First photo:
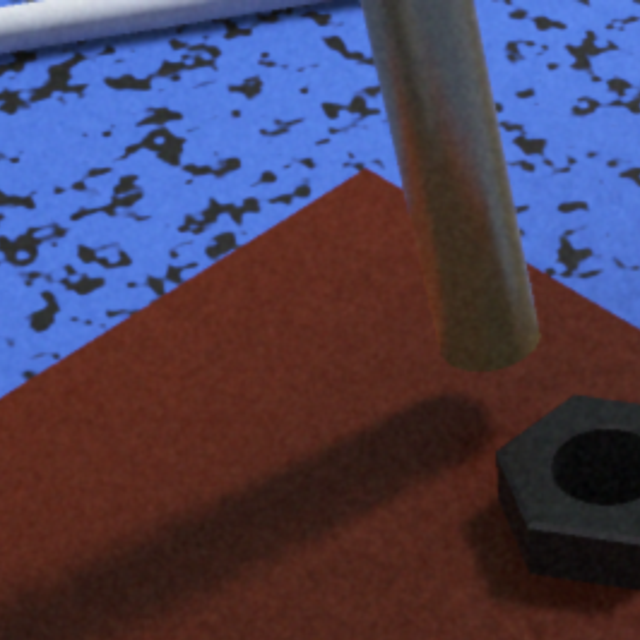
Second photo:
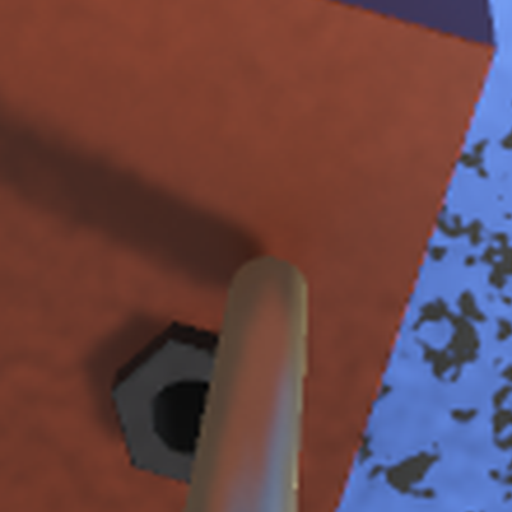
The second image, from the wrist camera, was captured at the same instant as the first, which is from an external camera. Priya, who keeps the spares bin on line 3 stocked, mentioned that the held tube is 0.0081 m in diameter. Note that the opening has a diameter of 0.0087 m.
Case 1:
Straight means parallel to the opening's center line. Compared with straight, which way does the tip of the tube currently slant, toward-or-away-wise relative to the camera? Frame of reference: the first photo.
Toward the camera
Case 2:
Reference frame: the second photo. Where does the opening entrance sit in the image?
(191, 418)
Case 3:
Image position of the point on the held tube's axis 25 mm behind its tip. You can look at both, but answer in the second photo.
(259, 364)
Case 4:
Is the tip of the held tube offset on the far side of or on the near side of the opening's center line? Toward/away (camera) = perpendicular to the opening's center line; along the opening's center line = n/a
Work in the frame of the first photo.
far side
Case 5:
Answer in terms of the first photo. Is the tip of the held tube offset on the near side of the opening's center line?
no
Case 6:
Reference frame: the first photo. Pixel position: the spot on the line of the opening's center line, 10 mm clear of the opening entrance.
(605, 366)
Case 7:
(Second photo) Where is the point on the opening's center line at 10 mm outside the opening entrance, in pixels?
(183, 462)
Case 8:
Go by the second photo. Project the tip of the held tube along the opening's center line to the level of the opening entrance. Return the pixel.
(268, 292)
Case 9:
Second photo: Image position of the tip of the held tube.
(268, 295)
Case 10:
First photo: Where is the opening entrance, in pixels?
(607, 464)
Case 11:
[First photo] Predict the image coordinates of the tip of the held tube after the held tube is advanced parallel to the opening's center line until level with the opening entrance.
(490, 348)
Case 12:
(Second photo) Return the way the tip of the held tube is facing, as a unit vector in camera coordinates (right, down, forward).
[0.07, -0.18, 0.98]
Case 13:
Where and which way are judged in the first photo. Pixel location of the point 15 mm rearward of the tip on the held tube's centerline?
(456, 182)
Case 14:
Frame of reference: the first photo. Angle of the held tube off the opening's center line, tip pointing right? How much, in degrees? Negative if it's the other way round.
+7
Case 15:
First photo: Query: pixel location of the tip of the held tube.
(489, 341)
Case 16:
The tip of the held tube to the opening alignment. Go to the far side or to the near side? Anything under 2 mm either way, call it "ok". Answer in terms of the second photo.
far side
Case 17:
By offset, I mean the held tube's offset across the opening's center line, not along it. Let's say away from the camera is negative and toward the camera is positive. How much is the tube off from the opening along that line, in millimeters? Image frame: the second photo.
+15 mm
